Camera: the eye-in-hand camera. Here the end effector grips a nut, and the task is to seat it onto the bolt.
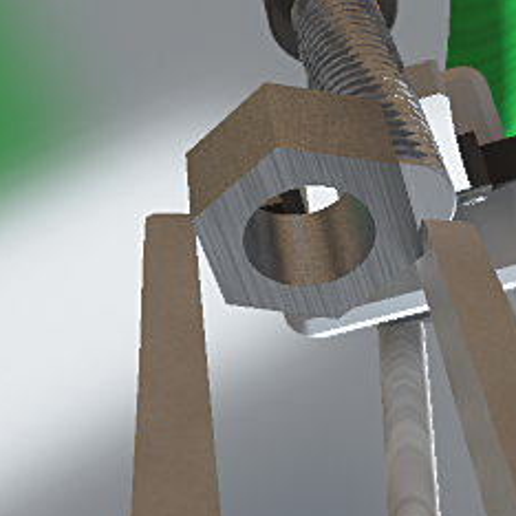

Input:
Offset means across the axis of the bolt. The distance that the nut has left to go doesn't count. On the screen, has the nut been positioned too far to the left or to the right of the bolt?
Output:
It has been positioned too far to the left.
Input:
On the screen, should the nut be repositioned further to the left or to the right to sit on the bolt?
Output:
It should be repositioned further to the right.
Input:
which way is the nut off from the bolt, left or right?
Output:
left
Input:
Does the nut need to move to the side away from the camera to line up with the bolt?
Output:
Yes
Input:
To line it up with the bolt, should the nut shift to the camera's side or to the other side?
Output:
the other side
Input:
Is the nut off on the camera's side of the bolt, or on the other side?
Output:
the camera's side
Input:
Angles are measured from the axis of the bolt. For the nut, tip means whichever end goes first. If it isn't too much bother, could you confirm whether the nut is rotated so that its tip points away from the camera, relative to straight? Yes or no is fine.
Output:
No
